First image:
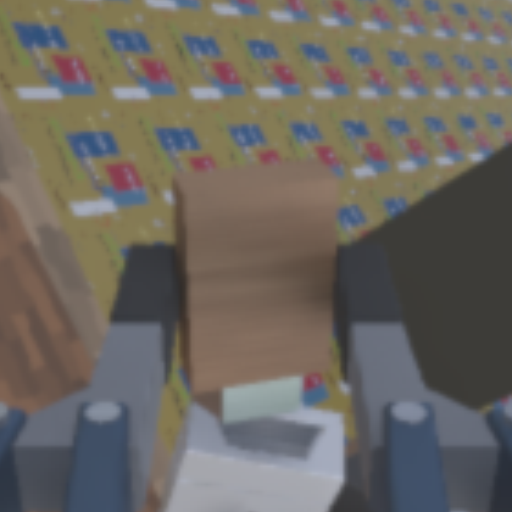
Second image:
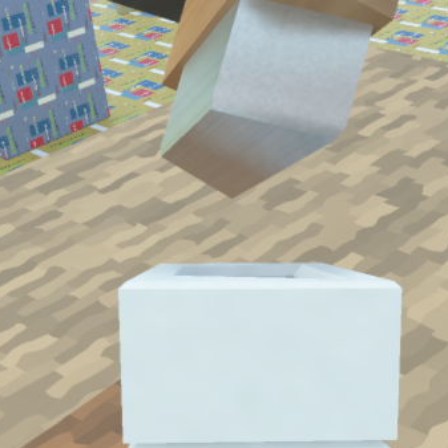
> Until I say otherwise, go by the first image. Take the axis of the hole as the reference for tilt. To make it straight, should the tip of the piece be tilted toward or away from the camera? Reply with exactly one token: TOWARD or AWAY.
AWAY
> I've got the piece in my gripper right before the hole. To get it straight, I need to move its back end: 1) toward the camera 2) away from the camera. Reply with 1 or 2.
1
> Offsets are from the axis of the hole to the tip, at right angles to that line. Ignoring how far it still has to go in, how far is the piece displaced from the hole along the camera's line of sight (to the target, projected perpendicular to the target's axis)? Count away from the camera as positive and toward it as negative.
-2.7 mm
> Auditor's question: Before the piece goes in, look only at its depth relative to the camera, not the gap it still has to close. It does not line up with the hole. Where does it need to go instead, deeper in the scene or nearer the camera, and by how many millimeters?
Deeper in the scene, 2.7 mm
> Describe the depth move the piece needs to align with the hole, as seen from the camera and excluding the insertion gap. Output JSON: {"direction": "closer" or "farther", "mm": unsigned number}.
{"direction": "farther", "mm": 2.7}
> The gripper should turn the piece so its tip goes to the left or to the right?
So the tip goes to the left.
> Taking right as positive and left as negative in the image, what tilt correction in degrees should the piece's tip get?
-17.5°
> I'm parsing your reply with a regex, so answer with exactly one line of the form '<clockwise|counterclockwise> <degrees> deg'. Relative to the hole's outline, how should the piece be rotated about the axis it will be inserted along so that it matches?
clockwise 17.1 deg
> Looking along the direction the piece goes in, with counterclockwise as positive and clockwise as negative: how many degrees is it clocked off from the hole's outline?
17.1°
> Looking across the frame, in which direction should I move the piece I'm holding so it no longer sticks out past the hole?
To the right.
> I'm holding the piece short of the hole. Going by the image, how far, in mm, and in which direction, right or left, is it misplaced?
4.5 mm, left
